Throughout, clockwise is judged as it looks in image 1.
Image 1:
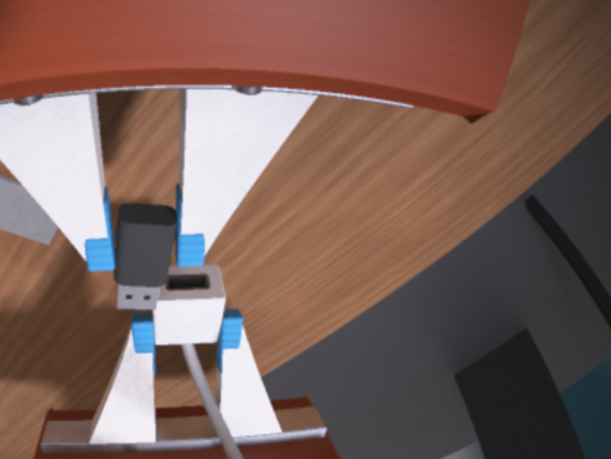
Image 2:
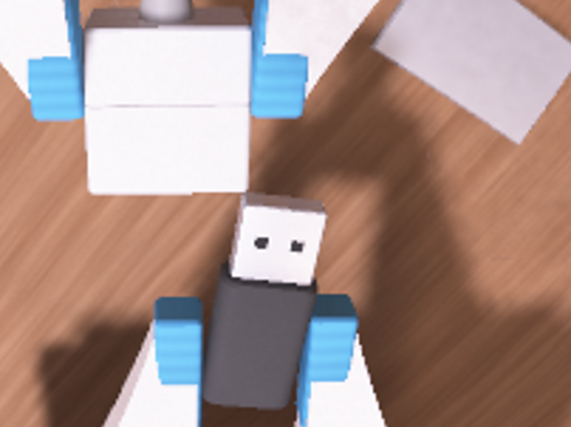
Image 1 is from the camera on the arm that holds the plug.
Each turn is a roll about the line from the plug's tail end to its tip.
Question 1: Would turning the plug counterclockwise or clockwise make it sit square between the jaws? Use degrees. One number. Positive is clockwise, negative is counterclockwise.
0
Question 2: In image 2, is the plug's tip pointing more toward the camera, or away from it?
toward
